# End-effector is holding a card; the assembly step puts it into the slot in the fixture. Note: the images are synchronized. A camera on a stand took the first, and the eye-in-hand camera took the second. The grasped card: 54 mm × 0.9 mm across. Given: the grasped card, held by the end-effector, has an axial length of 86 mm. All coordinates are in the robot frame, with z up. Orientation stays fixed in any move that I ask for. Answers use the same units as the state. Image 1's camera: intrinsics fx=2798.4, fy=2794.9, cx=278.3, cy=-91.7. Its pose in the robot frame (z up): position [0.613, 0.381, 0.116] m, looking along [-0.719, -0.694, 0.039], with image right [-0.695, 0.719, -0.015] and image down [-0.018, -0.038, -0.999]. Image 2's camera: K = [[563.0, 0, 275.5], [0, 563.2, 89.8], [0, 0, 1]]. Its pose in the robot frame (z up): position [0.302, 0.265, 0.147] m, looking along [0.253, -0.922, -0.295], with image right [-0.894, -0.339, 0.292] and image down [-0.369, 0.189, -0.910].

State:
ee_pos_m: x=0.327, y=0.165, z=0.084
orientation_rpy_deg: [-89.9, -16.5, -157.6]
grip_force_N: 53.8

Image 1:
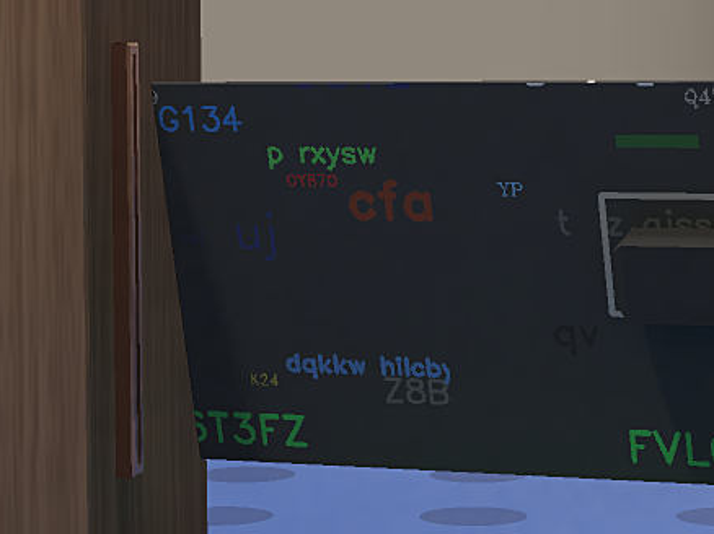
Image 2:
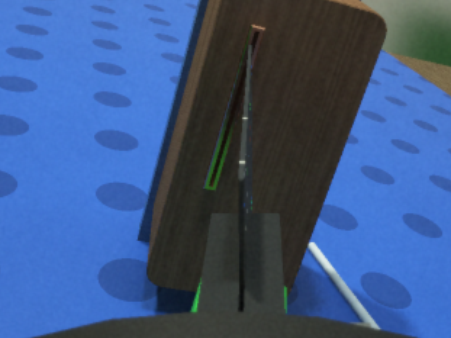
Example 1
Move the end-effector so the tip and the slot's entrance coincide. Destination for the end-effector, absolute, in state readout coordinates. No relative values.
x=0.334, y=0.165, z=0.086
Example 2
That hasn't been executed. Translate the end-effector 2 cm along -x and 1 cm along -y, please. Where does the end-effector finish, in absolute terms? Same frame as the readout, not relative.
x=0.307, y=0.155, z=0.084
